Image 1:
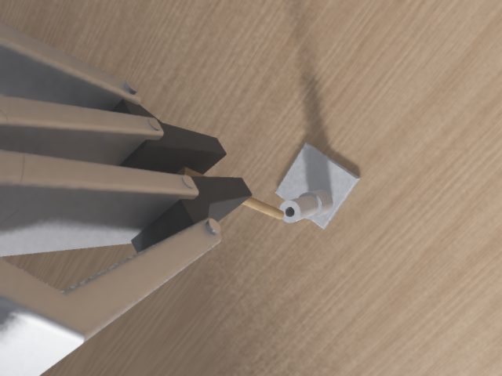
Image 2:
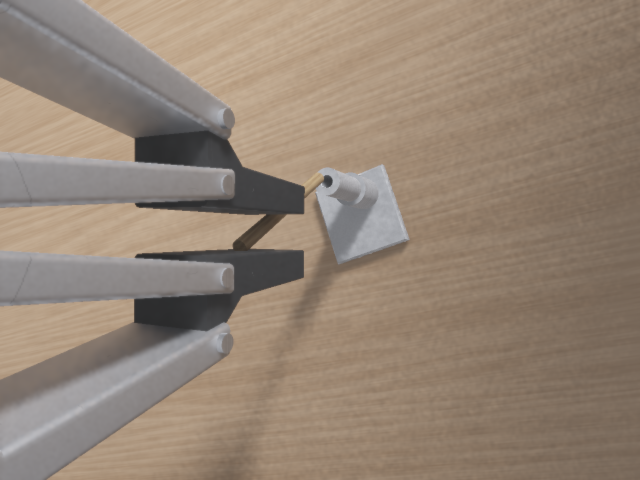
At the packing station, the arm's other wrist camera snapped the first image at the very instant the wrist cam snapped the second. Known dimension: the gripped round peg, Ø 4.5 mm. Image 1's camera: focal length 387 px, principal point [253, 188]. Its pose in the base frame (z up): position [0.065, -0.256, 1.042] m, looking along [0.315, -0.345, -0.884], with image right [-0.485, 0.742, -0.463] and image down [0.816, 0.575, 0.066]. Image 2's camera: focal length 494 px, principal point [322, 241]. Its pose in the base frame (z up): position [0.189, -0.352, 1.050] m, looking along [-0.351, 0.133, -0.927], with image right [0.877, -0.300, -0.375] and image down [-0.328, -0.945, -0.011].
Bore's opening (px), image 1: [289, 211]
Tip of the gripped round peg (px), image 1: [280, 215]
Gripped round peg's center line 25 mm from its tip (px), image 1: [246, 200]
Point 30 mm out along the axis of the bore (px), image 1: [263, 219]
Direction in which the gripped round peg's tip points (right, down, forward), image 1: [0.64, 0.30, 0.71]
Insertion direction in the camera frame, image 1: [0.46, -0.07, 0.88]
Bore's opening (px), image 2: [326, 181]
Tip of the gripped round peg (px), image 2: [318, 178]
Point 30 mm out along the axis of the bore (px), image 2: [295, 171]
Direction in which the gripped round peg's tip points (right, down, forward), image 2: [0.36, -0.43, 0.83]
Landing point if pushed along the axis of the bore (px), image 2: [328, 181]
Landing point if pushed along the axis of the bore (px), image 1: [288, 212]
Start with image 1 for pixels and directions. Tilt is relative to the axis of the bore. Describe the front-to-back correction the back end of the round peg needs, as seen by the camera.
Leaning toward the camera
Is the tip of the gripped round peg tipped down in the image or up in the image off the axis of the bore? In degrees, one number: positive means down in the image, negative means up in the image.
25
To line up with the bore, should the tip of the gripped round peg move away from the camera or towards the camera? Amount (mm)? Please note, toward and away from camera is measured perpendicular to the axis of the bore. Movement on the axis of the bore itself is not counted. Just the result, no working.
1 mm towards
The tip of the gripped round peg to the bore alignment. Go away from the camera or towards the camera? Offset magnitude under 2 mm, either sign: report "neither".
neither
